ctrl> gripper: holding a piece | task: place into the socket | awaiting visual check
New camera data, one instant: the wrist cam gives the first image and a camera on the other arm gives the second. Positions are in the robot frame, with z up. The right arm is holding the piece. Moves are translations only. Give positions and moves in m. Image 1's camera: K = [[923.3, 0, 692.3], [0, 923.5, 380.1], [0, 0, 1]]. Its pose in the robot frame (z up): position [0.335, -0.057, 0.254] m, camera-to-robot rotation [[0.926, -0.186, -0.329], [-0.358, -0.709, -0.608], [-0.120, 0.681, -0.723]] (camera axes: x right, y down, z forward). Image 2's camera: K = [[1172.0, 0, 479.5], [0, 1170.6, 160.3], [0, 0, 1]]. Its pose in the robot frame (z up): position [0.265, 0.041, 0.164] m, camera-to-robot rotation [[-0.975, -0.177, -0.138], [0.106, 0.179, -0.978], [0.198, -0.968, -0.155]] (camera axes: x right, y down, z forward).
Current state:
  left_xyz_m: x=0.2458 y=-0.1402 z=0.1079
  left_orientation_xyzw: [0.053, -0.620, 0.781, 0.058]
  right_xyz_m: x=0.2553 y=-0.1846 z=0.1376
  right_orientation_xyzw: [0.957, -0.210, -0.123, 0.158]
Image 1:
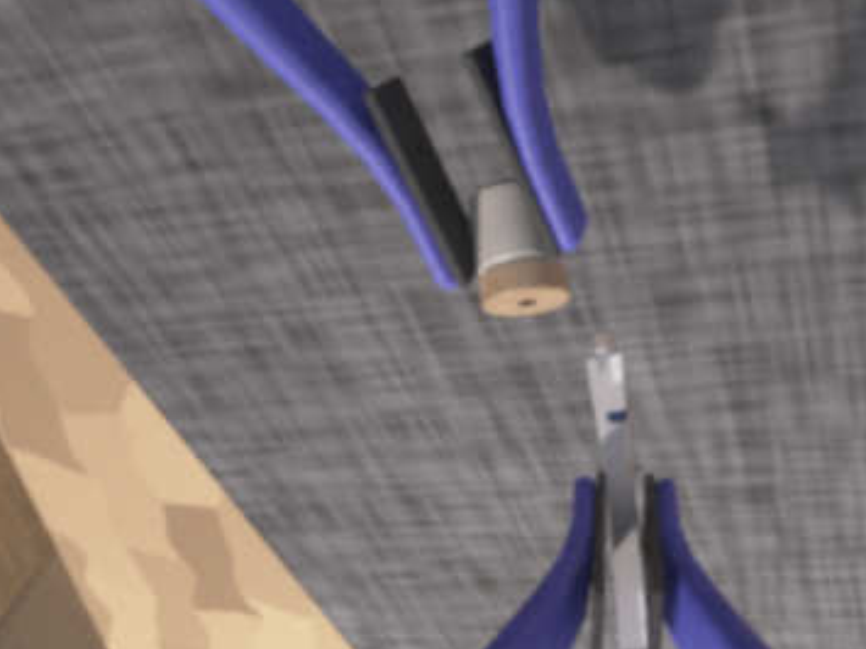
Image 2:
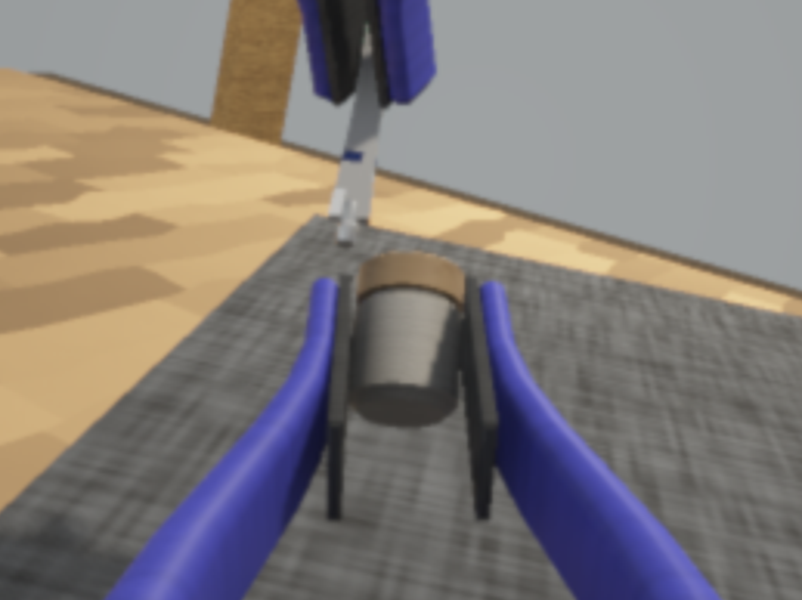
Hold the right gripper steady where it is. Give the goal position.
x=0.2553 y=-0.1846 z=0.1376
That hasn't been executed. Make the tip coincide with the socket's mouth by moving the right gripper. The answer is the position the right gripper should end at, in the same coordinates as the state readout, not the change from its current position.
x=0.2439 y=-0.1729 z=0.1374
